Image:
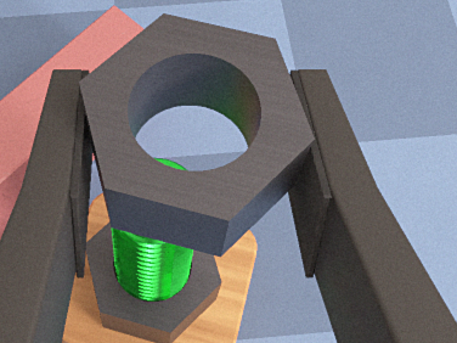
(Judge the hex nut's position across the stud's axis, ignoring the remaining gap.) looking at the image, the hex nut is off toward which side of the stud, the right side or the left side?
the right side
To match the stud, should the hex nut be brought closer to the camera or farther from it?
Farther
